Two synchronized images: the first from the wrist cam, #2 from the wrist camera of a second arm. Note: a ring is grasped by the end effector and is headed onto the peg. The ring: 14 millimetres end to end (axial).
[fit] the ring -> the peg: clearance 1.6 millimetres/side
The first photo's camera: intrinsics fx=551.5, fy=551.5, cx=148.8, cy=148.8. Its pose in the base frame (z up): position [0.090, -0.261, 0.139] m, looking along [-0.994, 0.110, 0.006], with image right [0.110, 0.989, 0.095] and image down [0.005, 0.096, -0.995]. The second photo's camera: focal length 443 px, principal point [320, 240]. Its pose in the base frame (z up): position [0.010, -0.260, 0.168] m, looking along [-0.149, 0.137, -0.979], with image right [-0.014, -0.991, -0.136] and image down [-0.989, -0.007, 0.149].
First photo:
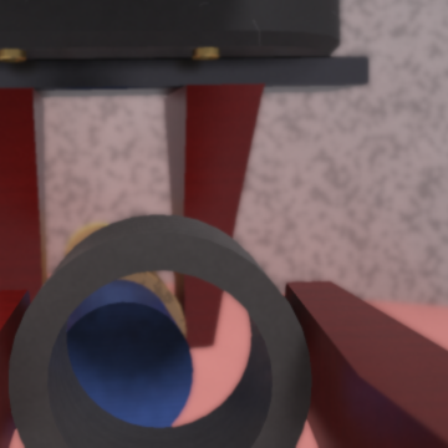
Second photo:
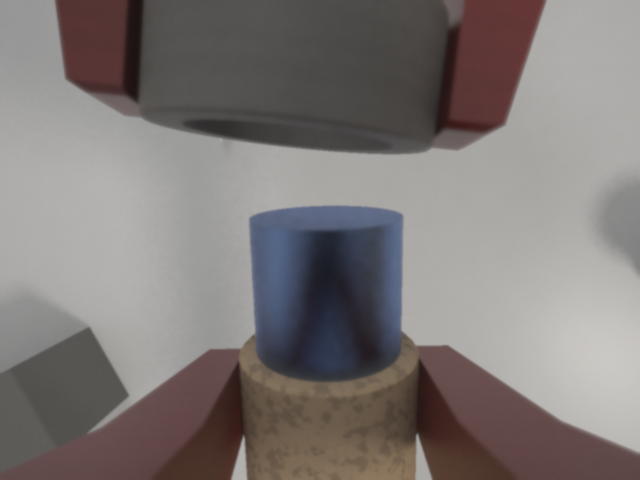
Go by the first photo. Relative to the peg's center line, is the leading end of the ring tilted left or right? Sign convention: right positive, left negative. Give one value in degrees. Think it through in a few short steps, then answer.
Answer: Leading end at [158, 336]
10 mm back along its center line: [159, 368]
If it were straight, that would be at [169, 360]
The difference has a component of 11.9 px left
At about 8.39 px/mm, that's 11.9 / 8.39 = 1.4 mm
Its tail end leans asin(1.4 / 10) = 8° that way, so its leading end points right
=> 8

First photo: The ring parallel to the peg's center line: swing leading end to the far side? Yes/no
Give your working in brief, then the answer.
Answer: Leading end at [158, 336]
10 mm back along its center line: [159, 368]
If it were straight, that would be at [169, 360]
The difference has a component of 4.0 px to the far side
At about 8.42 px/mm, that's 4.0 / 8.42 = 0.5 mm
Its tail end leans asin(0.5 / 10) = 3° that way, so its leading end points to the near side
=> yes

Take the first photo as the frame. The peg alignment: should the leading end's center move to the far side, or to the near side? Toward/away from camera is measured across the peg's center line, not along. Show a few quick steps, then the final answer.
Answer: The first photo: leading end at [158, 336], peg at [123, 374]
The second photo: leading end at [289, 137], peg at [325, 215]
Let g be the gap along the axis, d the offset away from the first photo's camera, and s the offset to the right in the first photo
s ≈ 6.4 mm
In the first photo it looks -3.6 mm out along the axis: 0.33 g + 0.94 d - 0.1 s = -3.6
In the second photo it looks 9.6 mm out along the axis: 0.99 g + 0.15 d - 0.04 s = 9.6
Solving: g = 11.0 mm, d = -7.0 mm
=> far side

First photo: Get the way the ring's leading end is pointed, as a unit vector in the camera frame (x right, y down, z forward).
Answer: [0.00, -0.03, 1.00]

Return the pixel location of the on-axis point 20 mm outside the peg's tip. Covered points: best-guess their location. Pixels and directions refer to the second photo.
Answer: [323, 71]

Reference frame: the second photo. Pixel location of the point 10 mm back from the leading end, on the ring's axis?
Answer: [297, 52]

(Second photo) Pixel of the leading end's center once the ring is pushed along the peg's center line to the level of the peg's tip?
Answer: [292, 226]

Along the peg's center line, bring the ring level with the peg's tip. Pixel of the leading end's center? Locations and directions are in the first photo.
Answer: [149, 317]

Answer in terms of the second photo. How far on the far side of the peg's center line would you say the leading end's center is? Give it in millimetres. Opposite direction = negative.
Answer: -8.3

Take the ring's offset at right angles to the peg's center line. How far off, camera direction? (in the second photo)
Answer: 8.3 mm too close to the camera.

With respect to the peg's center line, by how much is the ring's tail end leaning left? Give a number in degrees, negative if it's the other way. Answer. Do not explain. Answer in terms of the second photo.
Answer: -7

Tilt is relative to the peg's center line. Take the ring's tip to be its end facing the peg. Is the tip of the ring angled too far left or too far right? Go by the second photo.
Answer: Too far left
